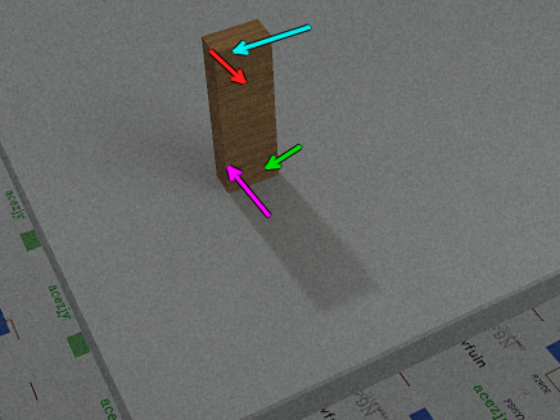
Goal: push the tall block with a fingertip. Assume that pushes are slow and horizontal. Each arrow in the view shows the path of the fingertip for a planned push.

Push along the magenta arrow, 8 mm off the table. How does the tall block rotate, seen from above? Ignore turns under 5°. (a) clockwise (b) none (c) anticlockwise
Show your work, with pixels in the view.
The push goes from (268, 215) to (229, 168).
In the view, it goes mostly up.
The center of mass is at (242, 109). Projected to the push's height, it's at (247, 167).
The push's line passes left of the center of mass.
Pushing up, left of the center of mass, turns it clockwise.
Answer: a
